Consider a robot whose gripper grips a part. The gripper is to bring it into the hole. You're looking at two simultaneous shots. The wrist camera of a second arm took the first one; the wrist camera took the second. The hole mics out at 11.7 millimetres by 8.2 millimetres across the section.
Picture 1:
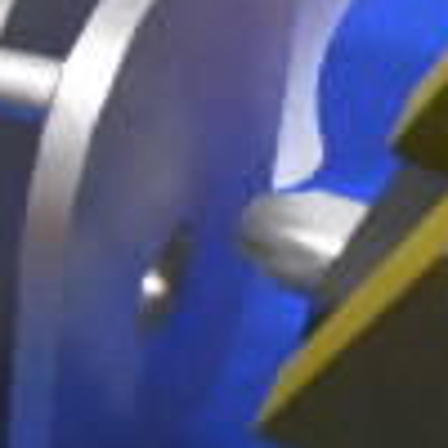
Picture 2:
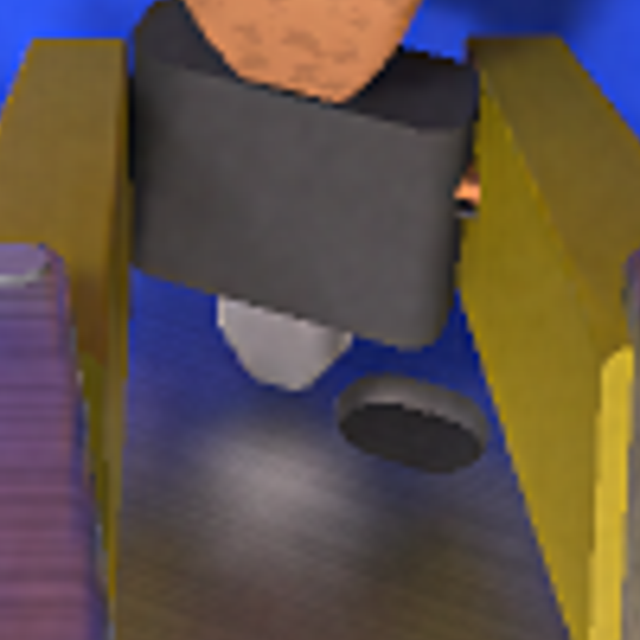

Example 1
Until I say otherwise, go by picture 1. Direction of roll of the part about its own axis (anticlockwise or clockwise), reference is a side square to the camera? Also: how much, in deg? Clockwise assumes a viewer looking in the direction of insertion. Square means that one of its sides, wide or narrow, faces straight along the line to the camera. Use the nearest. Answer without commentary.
anticlockwise, 33°

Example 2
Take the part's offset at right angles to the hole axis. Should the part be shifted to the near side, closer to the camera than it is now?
Yes

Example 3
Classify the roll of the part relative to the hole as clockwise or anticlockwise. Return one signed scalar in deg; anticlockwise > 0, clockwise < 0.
2

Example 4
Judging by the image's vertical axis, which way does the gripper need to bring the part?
Down

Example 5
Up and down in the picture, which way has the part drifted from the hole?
Up

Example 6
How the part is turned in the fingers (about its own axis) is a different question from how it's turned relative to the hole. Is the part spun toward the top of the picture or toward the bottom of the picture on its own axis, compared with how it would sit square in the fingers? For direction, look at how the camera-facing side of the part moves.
up
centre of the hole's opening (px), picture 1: [166, 280]
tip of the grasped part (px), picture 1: [245, 222]
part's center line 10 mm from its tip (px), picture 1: [358, 258]
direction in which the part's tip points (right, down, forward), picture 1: [-0.87, -0.36, 0.34]
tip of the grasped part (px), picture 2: [281, 368]
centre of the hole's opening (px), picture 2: [411, 422]
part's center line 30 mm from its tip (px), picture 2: [306, 49]
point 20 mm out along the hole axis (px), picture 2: [429, 235]
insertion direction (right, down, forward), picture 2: [0.01, 0.76, 0.65]
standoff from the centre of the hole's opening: 3.0 mm
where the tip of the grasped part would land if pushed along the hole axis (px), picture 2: [280, 394]
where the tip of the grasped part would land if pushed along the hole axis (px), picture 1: [212, 213]

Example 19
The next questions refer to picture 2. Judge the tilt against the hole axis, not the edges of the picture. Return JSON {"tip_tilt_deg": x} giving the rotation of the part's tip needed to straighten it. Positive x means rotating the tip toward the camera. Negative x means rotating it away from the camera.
{"tip_tilt_deg": -4}

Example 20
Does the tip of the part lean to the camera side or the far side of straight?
It leans to the camera side, by 4°.

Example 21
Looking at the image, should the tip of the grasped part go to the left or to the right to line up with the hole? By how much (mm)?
right, 9.9 mm
